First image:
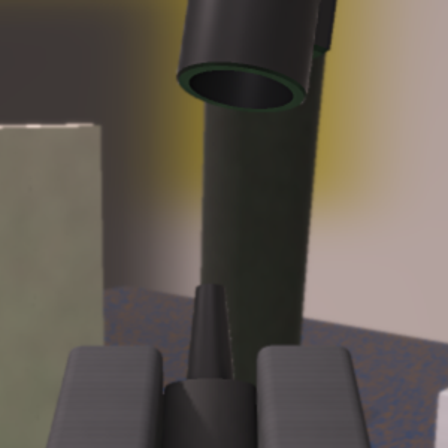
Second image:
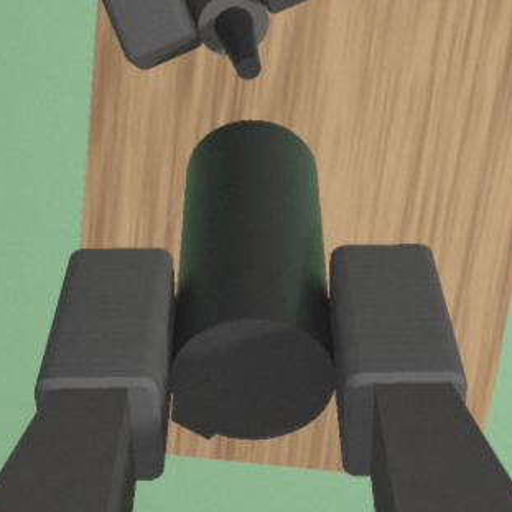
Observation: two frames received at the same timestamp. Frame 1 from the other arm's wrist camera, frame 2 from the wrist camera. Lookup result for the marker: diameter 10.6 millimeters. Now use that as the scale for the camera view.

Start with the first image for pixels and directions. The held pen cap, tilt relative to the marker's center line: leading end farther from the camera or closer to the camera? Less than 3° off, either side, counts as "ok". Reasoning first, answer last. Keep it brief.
Leading end at [241, 90]
10 mm back along its center line: [253, 3]
If it were straight, that would be at [240, 8]
The difference has a component of 7.1 px closer to the camera
At about 5.01 px/mm, that's 7.1 / 5.01 = 1.4 mm
Its tail end leans asin(1.4 / 10) = 8° that way, so its leading end points farther from the camera
Answer: farther
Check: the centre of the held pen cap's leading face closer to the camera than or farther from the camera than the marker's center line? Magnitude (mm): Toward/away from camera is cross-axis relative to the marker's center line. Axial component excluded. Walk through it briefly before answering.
The first image: leading end at [241, 90], marker at [210, 288]
The second image: leading end at [252, 175], marker at [248, 69]
Let g be the gap along the axis, d the offset away from the first image's camera, and s the offset to the right in the first image
s ≈ 3.4 mm
In the first image it looks 21.7 mm out along the axis: 0.96 g - 0.29 d = 21.7
In the second image it looks 11.0 mm out along the axis: 0.56 g + 0.83 d + 0.07 s = 11.0
Solving: g = 22.0 mm, d = -1.9 mm
Answer: closer, 1.9 mm
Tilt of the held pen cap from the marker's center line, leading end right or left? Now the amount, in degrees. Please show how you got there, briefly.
Leading end at [241, 90]
10 mm back along its center line: [253, 3]
If it were straight, that would be at [240, 8]
The difference has a component of 12.7 px right
At about 8.96 px/mm, that's 12.7 / 8.96 = 1.4 mm
Its tail end leans asin(1.4 / 10) = 8° that way, so its leading end points left
Answer: left, 8°
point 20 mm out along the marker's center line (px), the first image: [210, 116]
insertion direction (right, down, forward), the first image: [0.00, 0.97, -0.22]
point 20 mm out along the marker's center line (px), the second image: [281, 164]
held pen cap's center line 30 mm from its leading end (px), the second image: [252, 358]
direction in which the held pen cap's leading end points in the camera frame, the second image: [-0.03, -0.62, 0.79]
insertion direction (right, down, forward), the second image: [-0.21, -0.67, 0.71]
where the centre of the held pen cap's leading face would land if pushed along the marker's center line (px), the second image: [218, 68]
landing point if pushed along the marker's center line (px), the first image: [242, 282]
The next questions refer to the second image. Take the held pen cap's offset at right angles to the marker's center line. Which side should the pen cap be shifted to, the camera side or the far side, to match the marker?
The far side, 1.5 mm.
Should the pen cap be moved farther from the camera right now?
Yes
